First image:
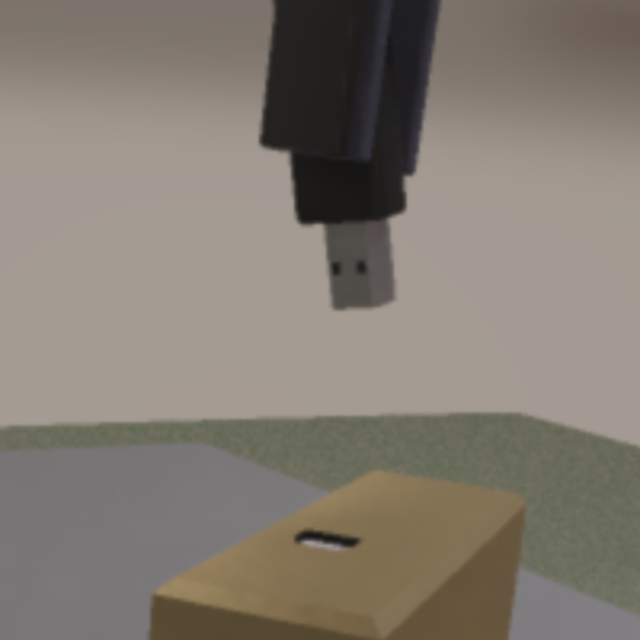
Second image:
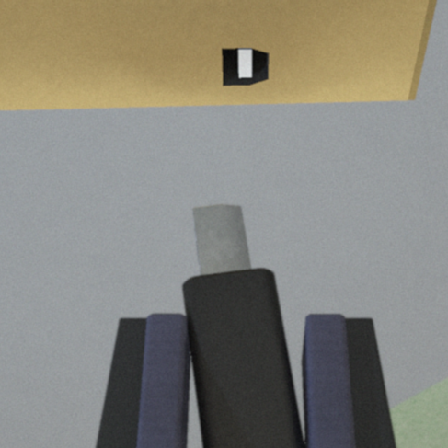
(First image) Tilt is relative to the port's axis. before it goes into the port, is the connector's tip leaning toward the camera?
no

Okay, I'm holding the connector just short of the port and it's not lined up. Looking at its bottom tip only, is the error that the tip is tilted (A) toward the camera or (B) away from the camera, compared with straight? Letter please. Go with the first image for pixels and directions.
B

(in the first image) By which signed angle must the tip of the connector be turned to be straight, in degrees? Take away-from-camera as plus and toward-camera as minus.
-4°

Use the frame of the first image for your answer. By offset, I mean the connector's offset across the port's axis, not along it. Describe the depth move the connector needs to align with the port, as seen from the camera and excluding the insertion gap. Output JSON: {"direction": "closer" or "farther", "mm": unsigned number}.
{"direction": "closer", "mm": 5}

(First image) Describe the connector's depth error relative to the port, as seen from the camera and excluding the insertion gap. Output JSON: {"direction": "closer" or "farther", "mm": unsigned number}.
{"direction": "farther", "mm": 5}

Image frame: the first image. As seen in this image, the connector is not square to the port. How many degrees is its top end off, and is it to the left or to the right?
10 degrees, to the left

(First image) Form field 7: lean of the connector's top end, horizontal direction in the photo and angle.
Left, 10°

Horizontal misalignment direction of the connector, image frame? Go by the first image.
right

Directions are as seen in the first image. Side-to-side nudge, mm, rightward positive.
-2 mm
